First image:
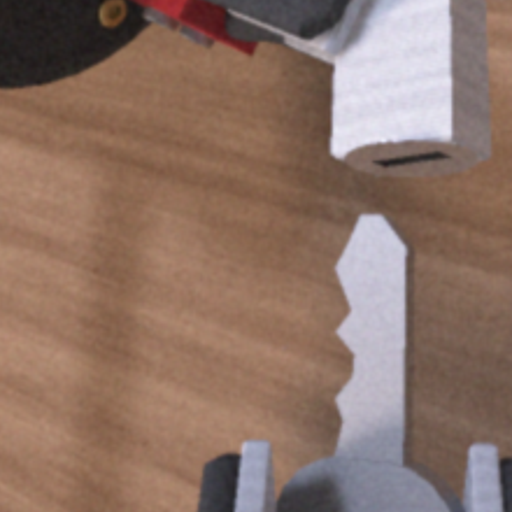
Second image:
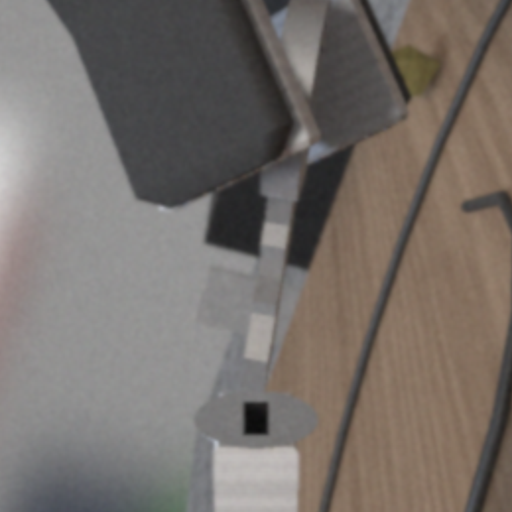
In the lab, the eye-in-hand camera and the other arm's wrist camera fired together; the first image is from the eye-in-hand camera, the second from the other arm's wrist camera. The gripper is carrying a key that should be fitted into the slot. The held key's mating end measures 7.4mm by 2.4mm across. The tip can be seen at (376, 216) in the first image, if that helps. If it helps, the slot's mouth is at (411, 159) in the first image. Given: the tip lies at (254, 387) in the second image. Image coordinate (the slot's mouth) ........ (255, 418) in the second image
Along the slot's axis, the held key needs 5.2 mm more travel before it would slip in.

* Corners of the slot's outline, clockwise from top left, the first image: (370, 160), (439, 150), (452, 157), (384, 167)
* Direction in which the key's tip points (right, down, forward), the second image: [-0.14, 0.97, 0.19]
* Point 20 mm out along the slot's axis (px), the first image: (411, 376)
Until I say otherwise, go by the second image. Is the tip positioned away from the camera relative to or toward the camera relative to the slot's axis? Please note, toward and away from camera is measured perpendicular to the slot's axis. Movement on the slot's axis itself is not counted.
Toward
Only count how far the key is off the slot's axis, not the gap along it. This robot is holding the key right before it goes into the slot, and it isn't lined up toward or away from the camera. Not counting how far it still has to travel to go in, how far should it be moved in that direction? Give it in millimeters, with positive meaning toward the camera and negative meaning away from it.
-3.9 mm
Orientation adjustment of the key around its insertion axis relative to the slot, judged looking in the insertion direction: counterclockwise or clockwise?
counterclockwise
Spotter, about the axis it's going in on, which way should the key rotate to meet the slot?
Counterclockwise
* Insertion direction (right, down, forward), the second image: [0.00, 0.99, 0.10]
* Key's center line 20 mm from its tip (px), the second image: (281, 203)
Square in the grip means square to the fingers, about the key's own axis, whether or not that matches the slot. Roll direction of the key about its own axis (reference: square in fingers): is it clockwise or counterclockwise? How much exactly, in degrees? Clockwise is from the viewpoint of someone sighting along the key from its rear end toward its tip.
24 degrees counterclockwise
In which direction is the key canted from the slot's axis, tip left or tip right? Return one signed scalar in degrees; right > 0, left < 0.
-8
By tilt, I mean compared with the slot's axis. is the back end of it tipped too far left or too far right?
right
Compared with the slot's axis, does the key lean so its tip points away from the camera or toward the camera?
Away
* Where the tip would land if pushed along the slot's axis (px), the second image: (254, 435)
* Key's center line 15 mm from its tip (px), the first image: (372, 380)
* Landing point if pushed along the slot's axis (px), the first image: (376, 163)
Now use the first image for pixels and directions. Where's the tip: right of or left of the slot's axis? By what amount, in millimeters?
3.5 mm left
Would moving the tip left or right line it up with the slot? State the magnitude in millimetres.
3.5 mm right
